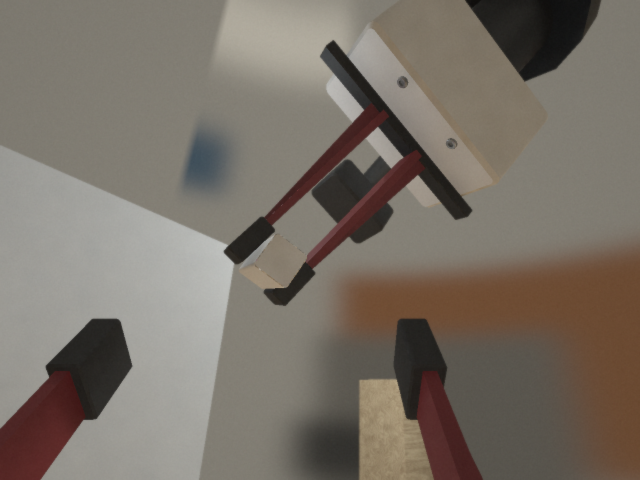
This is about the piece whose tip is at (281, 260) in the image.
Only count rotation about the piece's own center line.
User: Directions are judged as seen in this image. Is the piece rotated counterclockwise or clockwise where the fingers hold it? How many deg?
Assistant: 9° counterclockwise
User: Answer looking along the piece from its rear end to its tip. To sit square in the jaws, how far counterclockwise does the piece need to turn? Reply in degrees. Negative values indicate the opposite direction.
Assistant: 9
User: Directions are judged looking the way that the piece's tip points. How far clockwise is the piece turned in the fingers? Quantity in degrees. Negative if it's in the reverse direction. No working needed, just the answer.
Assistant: 9
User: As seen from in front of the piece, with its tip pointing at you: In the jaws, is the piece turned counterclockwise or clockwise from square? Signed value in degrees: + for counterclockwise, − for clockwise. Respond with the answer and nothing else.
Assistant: 9
